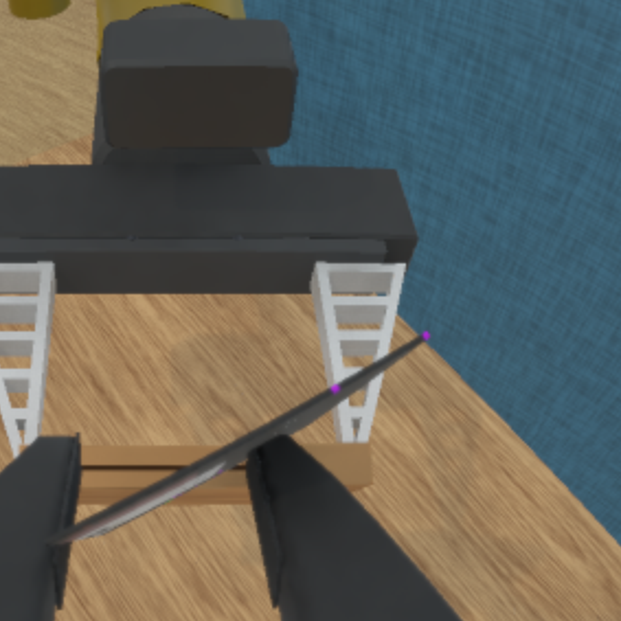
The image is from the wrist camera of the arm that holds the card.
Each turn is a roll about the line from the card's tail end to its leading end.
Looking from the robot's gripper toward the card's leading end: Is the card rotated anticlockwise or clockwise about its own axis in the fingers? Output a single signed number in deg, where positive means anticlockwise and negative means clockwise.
27.7

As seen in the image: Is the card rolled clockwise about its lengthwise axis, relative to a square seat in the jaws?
no

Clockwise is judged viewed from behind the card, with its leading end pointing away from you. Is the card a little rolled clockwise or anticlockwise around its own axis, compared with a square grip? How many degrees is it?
anticlockwise, 27.7°

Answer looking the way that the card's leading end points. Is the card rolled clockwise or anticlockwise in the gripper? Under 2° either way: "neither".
anticlockwise
